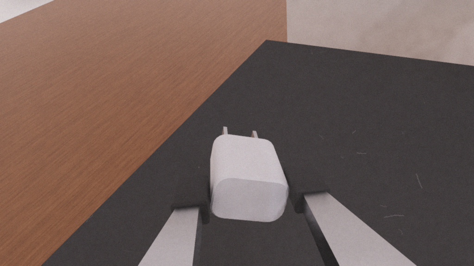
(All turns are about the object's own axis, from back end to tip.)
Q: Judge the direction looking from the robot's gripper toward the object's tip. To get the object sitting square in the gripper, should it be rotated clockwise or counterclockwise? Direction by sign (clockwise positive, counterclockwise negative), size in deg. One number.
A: -16
